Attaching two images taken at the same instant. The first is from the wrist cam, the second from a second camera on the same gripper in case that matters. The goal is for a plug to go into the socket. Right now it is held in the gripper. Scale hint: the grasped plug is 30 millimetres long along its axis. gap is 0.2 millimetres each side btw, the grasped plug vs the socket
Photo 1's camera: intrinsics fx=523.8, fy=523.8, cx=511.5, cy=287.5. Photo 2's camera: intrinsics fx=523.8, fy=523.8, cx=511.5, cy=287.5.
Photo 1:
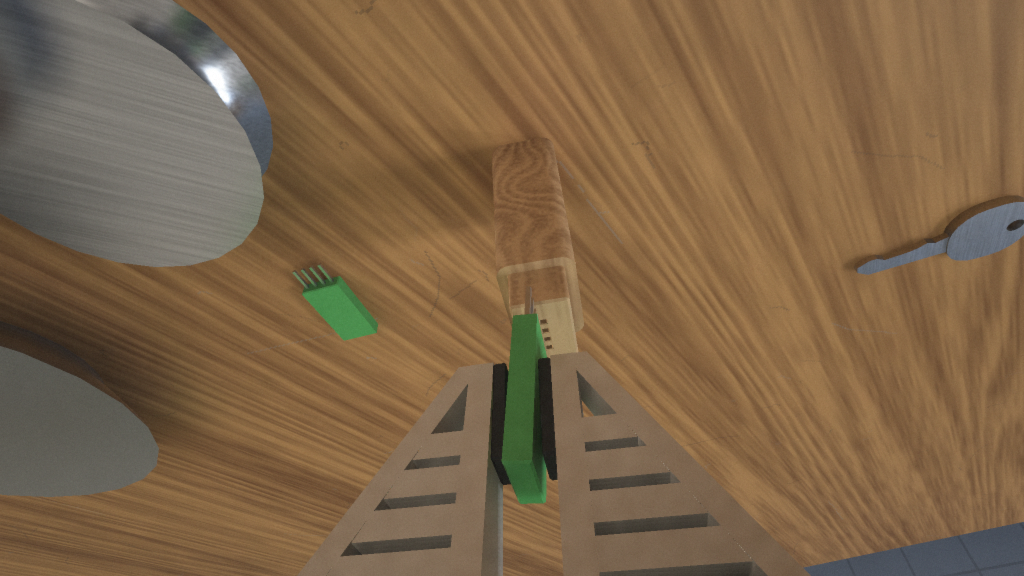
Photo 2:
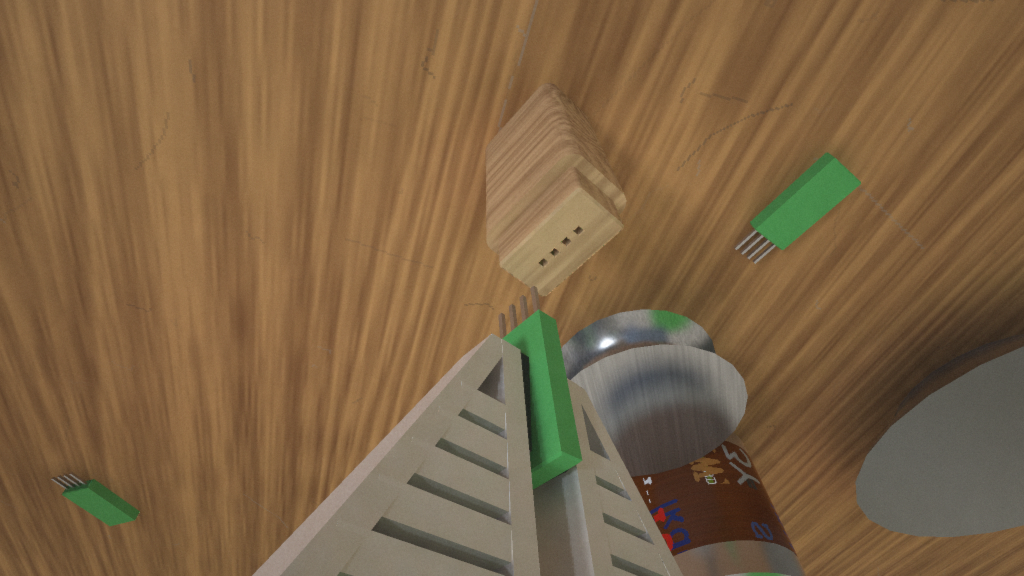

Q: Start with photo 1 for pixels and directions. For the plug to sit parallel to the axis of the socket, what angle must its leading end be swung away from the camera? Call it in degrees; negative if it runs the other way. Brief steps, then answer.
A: Leading end at (532, 304)
30 mm back along its center line: (525, 484)
If it were straight, that would be at (550, 489)
The difference has a component of 5.1 px toward the camera
At about 3.32 px/mm, that's 5.1 / 3.32 = 1.5 mm
Its rear end leans asin(1.5 / 30) = 3° that way, so its leading end points away from the camera
Answer: -3
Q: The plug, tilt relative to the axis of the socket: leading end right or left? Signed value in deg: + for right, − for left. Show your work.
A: Leading end at (532, 304)
30 mm back along its center line: (525, 484)
If it were straight, that would be at (550, 489)
The difference has a component of 24.9 px left
At about 8.23 px/mm, that's 24.9 / 8.23 = 3.0 mm
Its rear end leans asin(3.0 / 30) = 6° that way, so its leading end points right
Answer: +6
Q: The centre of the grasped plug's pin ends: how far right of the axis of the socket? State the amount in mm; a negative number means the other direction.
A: -1.8
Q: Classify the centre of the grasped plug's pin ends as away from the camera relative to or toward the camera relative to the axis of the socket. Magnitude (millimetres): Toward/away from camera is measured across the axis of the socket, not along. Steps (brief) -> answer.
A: Photo 1: leading end at (532, 304), socket at (546, 335)
Photo 2: leading end at (517, 301), socket at (560, 247)
Let g be the gap along the axis, d the offset away from photo 1's camera, and s the offset to the right in photo 1
s ≈ -1.8 mm
In photo 1 it looks -5.1 mm out along the axis: 0.79 g + 0.61 d + 0.01 s = -5.1
In photo 2 it looks -8.6 mm across the axis (right is positive): 0.87 d - 0.5 s = -8.6
Solving: g = 2.0 mm, d = -10.9 mm
Answer: Toward, 10.9 mm
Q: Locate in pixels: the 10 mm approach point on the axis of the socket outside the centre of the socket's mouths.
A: (552, 382)
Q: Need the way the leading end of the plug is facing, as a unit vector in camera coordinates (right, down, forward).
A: [0.06, -0.70, 0.71]
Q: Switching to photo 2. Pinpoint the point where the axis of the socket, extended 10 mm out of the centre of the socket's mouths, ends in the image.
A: (569, 286)
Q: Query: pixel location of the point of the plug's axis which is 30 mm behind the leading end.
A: (538, 478)
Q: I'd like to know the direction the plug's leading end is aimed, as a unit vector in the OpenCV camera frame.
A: [-0.08, -0.68, 0.73]
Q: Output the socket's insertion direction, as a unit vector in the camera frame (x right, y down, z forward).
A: [-0.04, -0.60, 0.80]
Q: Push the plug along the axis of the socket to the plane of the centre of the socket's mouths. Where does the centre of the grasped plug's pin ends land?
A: (516, 294)
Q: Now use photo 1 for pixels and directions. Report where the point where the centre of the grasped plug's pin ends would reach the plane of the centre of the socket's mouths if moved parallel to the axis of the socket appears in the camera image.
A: (531, 295)
